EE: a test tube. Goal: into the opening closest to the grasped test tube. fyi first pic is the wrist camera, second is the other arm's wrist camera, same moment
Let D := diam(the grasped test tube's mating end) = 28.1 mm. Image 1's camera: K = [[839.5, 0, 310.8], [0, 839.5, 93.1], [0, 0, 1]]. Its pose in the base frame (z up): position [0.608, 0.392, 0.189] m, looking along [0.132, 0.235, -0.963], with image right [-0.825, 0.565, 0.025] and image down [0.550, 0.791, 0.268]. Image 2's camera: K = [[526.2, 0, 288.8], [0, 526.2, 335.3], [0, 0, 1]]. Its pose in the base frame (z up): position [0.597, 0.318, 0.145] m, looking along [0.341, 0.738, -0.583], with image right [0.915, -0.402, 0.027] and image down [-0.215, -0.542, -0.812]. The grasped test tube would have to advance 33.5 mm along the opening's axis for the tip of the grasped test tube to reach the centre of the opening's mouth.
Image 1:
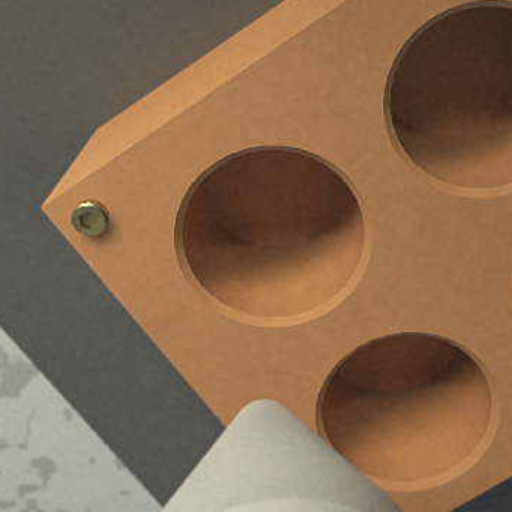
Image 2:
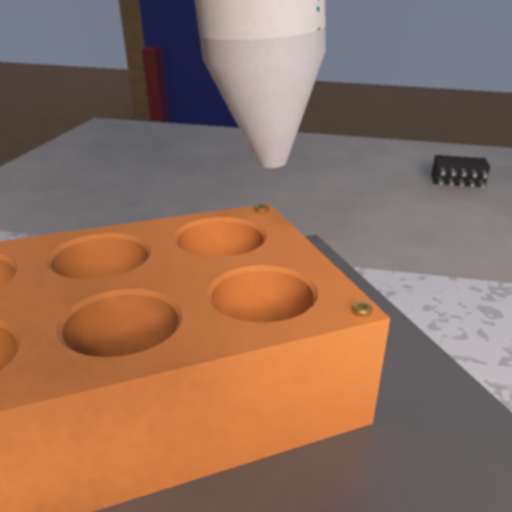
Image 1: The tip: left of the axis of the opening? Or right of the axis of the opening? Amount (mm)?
Left, 0.2 mm
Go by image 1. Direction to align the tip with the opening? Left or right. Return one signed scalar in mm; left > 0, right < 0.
-0.2
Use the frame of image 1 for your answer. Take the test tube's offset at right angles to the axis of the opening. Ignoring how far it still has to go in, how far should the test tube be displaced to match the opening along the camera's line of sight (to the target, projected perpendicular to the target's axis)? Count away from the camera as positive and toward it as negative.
-8.7 mm
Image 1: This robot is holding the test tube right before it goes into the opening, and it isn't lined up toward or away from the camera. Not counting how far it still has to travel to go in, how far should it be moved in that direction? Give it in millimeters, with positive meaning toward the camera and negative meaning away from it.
+8.7 mm
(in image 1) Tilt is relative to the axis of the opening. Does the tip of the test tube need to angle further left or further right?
Further right
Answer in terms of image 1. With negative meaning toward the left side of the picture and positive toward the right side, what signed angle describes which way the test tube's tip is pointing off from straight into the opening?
-4°
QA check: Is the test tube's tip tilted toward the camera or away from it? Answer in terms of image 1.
The tip is tilted 2° away from the camera.
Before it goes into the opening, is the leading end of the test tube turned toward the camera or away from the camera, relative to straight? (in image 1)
away
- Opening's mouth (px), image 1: (273, 239)
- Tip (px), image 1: (263, 425)
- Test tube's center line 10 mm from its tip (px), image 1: (268, 481)
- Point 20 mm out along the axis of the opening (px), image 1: (270, 304)
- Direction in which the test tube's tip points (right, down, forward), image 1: [-0.10, -0.23, 0.97]
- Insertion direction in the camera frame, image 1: [-0.02, -0.27, 0.96]
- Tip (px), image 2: (272, 163)
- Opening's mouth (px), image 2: (262, 291)
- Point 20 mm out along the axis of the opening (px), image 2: (262, 225)
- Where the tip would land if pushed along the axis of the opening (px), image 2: (271, 276)
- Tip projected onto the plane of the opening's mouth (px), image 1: (270, 289)
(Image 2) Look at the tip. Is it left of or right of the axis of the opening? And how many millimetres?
Right, 2.5 mm
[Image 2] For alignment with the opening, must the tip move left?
Yes
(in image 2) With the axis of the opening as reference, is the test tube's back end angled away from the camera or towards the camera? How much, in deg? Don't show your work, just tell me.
Towards, 1 degree
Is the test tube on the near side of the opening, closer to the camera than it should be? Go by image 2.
No
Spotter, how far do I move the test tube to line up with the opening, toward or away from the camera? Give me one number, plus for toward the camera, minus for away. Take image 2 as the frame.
+8.4 mm
